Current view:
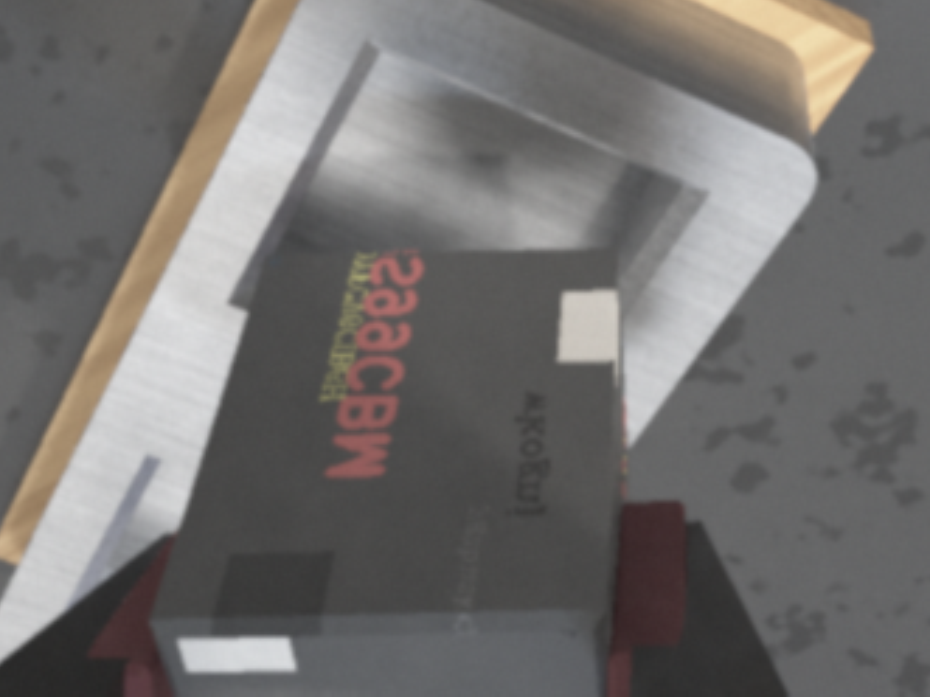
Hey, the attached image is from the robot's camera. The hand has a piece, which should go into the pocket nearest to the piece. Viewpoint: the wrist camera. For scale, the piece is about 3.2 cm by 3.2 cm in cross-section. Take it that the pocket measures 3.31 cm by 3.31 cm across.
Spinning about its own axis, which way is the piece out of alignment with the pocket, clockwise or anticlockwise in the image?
It's out anticlockwise.
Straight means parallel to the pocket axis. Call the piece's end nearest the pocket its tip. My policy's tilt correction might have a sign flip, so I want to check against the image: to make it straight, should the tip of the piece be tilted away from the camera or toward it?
The tip should be tilted away from the camera.
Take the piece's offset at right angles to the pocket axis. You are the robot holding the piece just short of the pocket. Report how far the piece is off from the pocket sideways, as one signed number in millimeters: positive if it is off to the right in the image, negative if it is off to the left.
+2 mm
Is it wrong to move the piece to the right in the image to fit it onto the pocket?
Yes
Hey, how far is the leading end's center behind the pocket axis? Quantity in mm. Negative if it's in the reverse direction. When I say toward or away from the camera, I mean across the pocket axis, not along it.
5
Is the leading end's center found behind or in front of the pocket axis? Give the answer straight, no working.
Behind
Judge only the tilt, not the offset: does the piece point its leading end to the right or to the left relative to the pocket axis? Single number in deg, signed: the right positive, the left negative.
-2
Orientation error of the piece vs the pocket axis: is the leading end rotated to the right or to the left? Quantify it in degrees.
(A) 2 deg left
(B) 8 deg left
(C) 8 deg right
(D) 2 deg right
A
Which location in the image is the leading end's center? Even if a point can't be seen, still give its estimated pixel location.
(458, 366)
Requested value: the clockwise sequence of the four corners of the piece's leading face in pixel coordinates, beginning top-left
(279, 254), (608, 247), (620, 466), (323, 473)
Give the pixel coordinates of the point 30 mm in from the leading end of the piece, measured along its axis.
(414, 667)
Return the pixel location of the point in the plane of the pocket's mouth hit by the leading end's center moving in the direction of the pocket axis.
(473, 292)
